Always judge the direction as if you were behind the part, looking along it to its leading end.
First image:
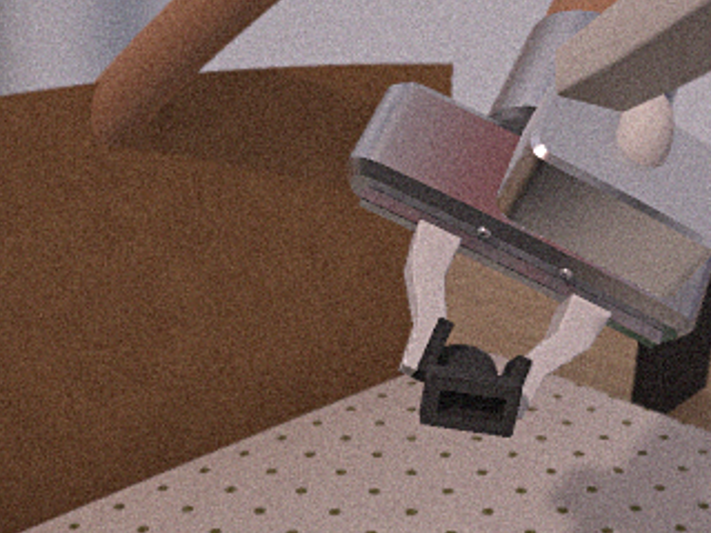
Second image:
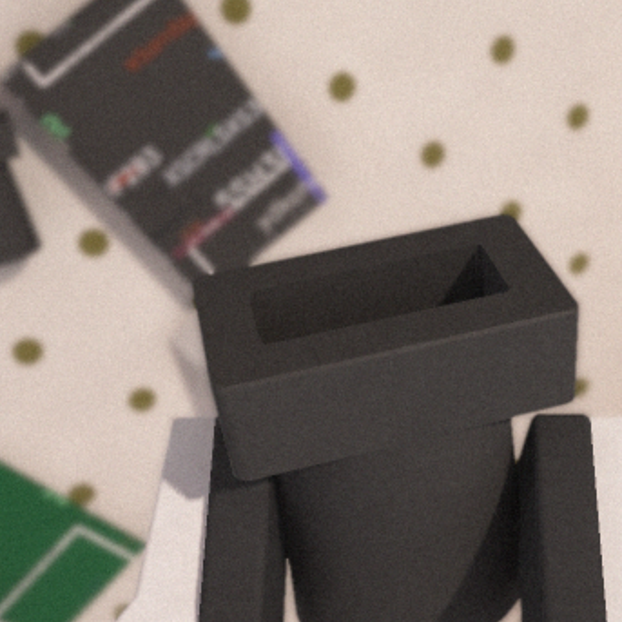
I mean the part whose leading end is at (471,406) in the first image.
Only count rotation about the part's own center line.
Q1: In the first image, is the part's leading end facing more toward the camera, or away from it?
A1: toward
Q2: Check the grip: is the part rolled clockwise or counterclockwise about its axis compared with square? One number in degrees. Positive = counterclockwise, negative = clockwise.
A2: -15
